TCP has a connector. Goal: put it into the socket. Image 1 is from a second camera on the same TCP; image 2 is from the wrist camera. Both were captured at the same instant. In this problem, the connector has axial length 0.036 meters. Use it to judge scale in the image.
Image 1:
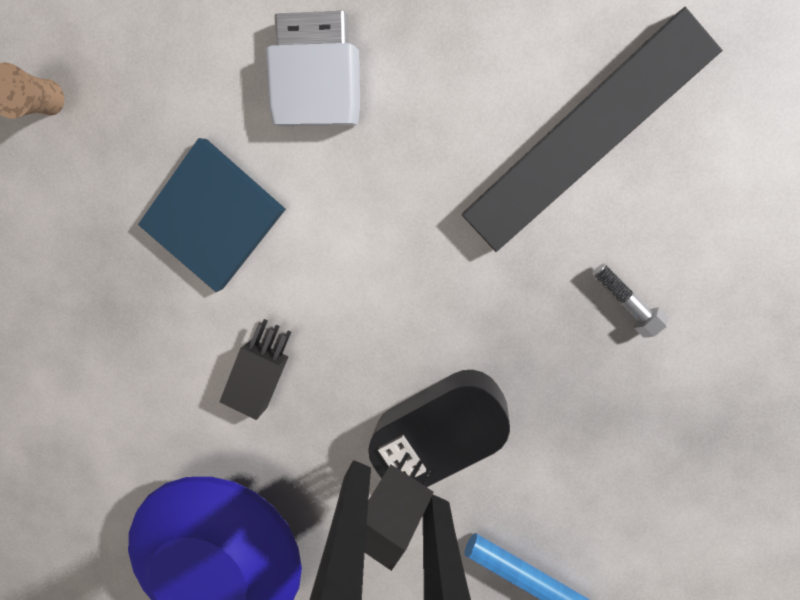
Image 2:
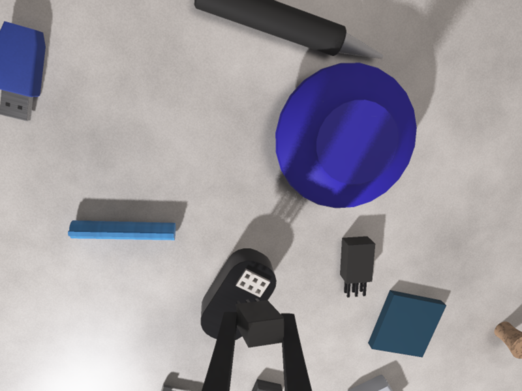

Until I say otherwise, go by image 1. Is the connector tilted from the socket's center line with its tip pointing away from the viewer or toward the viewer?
Toward

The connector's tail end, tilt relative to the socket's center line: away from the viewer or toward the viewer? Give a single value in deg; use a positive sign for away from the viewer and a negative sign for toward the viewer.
12

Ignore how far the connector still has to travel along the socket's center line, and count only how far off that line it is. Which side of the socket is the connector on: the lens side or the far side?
the lens side

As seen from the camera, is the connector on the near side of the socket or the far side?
near

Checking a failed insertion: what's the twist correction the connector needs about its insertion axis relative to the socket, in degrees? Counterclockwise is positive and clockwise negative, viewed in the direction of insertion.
-31°

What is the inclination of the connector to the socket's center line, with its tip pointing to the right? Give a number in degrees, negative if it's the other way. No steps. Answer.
12

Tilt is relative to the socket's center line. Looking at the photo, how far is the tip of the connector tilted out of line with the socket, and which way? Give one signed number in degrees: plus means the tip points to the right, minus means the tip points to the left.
12°
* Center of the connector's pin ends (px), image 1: (417,467)
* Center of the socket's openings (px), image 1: (401,460)
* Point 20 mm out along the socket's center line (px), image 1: (393,491)
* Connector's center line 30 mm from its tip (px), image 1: (382,529)
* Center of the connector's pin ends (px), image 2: (247,305)
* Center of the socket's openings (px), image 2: (253,284)
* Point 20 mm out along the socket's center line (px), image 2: (257,304)
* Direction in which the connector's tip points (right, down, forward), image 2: [-0.27, -0.04, 0.96]
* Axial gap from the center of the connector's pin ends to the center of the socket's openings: 10.7 mm
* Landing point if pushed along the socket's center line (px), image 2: (245,294)
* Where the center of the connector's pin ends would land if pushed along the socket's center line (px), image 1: (420,452)
